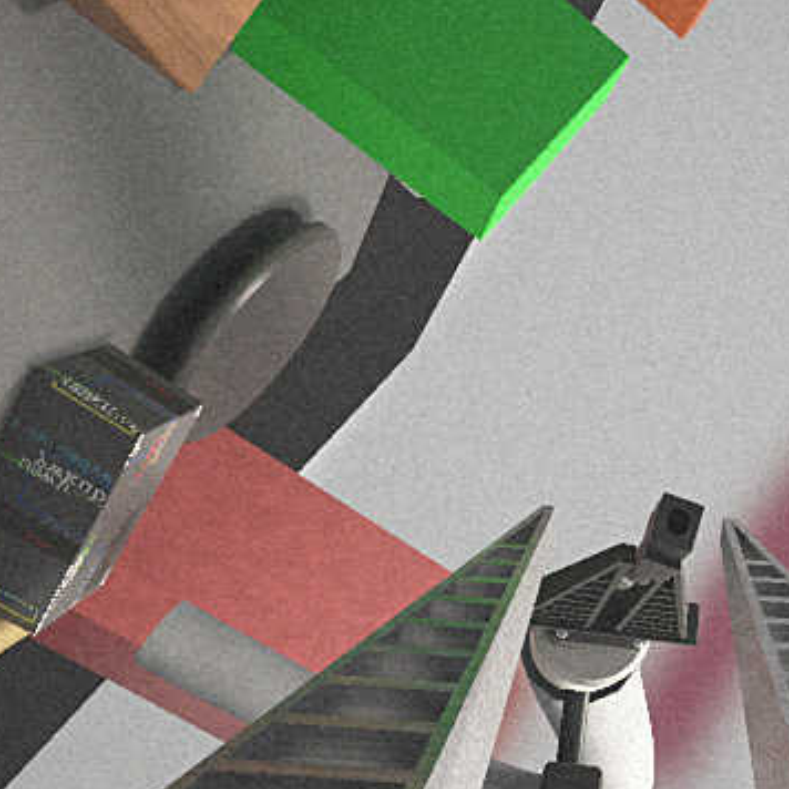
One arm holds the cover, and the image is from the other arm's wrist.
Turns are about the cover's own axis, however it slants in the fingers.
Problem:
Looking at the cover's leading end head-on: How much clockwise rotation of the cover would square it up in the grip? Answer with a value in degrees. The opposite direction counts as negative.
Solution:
-11
